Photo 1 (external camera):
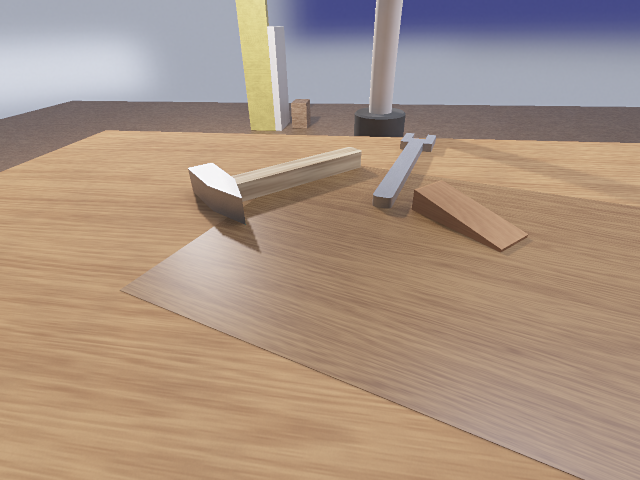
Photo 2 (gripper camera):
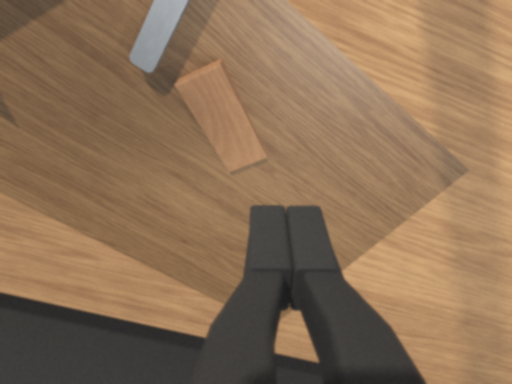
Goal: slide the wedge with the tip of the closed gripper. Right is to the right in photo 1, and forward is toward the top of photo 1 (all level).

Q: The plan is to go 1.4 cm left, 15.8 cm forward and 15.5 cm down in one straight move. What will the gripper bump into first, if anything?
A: Nothing
